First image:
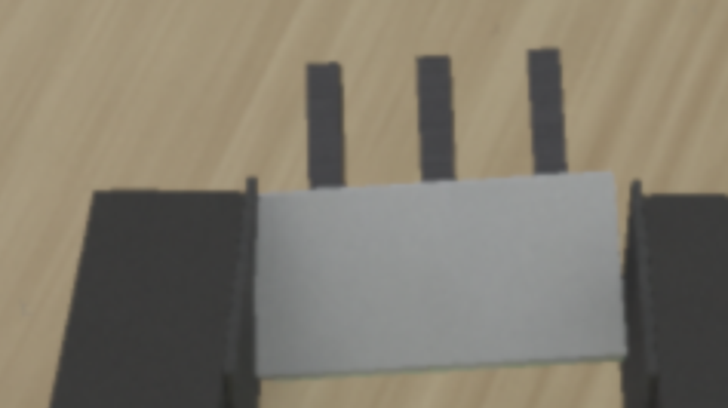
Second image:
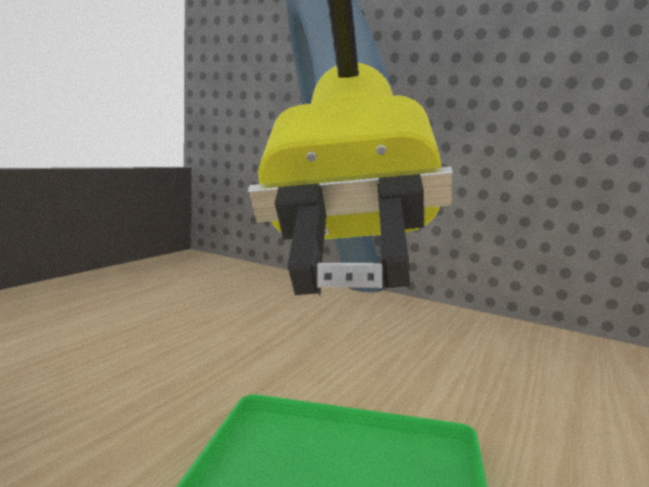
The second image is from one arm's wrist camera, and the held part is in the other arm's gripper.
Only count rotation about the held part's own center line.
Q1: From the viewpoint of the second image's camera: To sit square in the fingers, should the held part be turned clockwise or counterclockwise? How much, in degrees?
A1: Counterclockwise, 5.4°
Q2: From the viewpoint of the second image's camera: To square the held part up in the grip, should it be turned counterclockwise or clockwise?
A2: Counterclockwise
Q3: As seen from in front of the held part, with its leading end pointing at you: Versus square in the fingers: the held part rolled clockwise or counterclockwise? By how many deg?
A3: Clockwise, 5.4°
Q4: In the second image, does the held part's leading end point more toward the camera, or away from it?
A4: Toward
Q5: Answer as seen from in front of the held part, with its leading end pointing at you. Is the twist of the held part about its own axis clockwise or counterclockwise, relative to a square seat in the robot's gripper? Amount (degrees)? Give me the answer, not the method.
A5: Clockwise, 5.4°
